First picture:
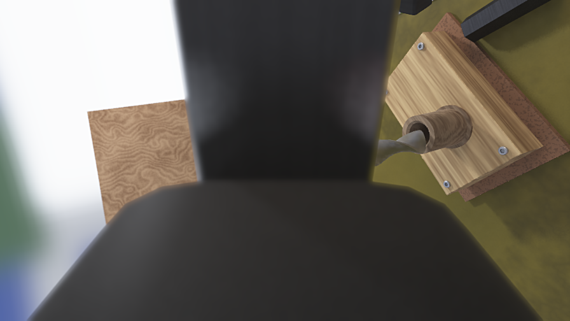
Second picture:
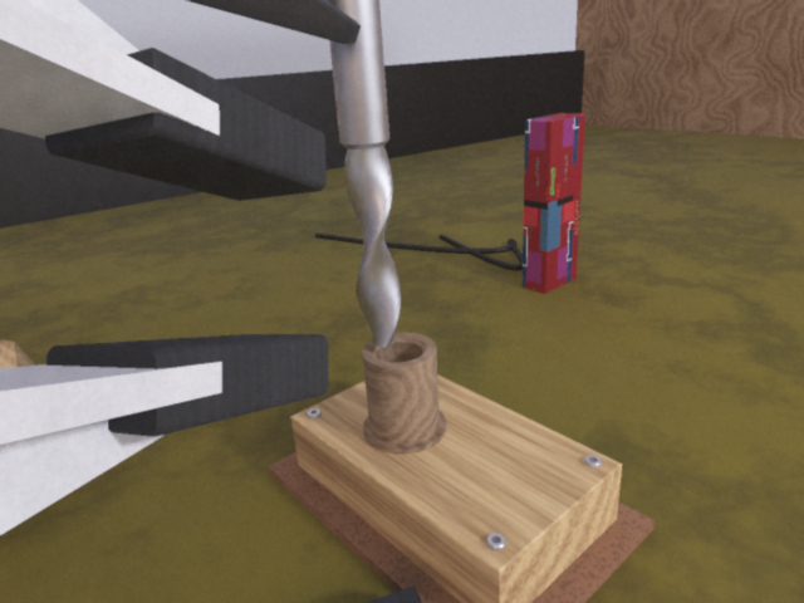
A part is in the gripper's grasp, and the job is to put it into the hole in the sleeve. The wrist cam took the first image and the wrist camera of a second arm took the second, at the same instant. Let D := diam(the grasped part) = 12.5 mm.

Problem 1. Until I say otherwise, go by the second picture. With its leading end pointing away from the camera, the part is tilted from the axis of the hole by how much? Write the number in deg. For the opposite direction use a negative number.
0.5
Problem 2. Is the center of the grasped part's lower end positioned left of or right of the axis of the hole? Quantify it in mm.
left, 4.6 mm
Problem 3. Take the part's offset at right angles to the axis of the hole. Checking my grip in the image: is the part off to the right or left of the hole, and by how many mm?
Left, 4.6 mm
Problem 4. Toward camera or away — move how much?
2.7 mm toward the camera.
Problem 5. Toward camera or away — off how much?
2.7 mm away from the camera.
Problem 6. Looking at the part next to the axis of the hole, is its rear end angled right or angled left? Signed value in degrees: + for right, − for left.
-0.2
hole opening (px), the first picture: (417,135)
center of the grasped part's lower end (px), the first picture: (421,141)
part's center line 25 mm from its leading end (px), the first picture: (385,150)
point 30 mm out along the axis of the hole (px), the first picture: (375,145)
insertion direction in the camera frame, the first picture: [0.89, -0.21, 0.40]
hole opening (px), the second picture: (399,348)
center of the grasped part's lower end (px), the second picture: (382,337)
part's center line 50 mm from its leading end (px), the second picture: (366,163)
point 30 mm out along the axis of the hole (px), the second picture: (391,249)
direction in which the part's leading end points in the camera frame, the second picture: [0.07, 0.92, 0.40]
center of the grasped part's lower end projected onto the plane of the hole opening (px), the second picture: (383,345)
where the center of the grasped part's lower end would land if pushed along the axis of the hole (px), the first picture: (424,140)
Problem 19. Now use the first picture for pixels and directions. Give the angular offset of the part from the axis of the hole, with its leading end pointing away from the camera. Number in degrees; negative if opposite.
0.3
